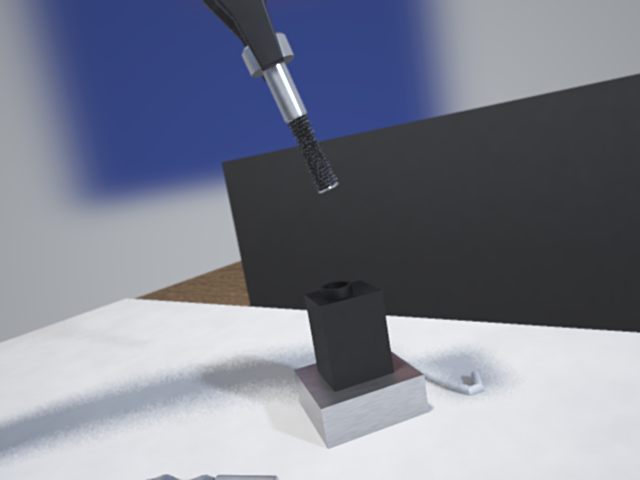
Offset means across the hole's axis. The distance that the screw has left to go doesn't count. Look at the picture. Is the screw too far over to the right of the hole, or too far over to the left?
right
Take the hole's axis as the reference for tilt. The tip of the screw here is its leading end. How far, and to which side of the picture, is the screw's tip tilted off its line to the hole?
16° to the right
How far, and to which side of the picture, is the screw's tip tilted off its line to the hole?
16° to the right
